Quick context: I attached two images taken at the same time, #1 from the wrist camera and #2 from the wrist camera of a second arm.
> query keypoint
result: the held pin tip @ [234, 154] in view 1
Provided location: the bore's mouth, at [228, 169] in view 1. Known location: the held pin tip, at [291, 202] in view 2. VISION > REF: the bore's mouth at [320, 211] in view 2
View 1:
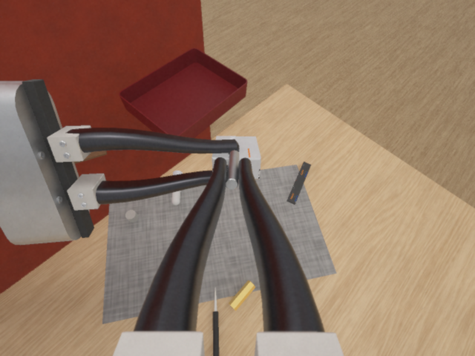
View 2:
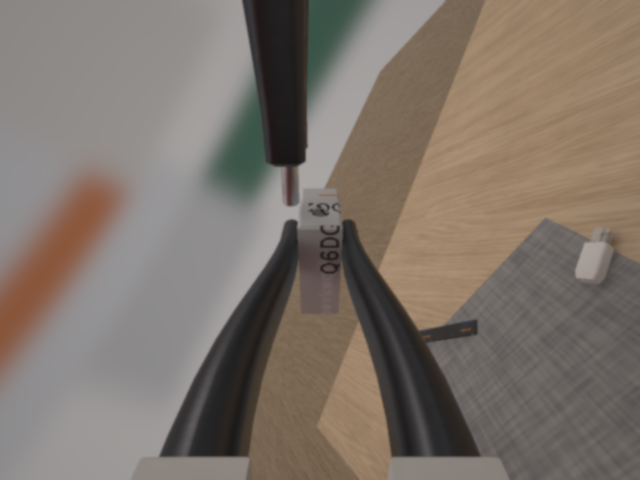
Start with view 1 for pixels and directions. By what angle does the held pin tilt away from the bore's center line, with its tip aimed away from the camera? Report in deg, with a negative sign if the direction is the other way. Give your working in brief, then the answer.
Tip at [234, 154]
30 mm back along its center line: [232, 174]
If it were straight, that would be at [234, 174]
The difference has a component of 0.7 px away from the camera
At about 1.48 px/mm, that's 0.7 / 1.48 = 0.5 mm
Its back end leans asin(0.5 / 30) = 1° that way, so its tip points towards the camera
Answer: -1
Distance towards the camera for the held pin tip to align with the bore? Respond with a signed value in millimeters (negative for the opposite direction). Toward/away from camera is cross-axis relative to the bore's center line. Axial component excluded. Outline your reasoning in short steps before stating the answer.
View 1: tip at [234, 154], bore at [228, 169]
View 2: tip at [291, 202], bore at [320, 211]
Let g be the gap along the axis, d the offset away from view 1's camera, and s the offset to the right in view 1
s ≈ 3.9 mm
In view 1 it looks -10.7 mm out along the axis: 0.44 g + 0.9 d - 0.02 s = -10.7
In view 2 it looks 3.8 mm out along the axis: 0.87 g - 0.01 d + 0.5 s = 3.8
Solving: g = 2.0 mm, d = -12.8 mm
Answer: -12.8
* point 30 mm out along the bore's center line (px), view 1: [227, 190]
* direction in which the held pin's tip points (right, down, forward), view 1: [0.03, -0.49, 0.87]
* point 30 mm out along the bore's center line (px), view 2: [320, 141]
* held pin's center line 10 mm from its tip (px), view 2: [290, 181]
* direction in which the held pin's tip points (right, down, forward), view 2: [-0.02, 0.80, 0.60]
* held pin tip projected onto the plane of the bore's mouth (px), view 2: [291, 206]
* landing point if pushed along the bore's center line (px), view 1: [234, 153]
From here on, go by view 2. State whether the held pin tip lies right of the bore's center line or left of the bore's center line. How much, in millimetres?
left, 12.5 mm
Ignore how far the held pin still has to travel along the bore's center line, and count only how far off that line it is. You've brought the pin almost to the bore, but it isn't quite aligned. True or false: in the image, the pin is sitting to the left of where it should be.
True
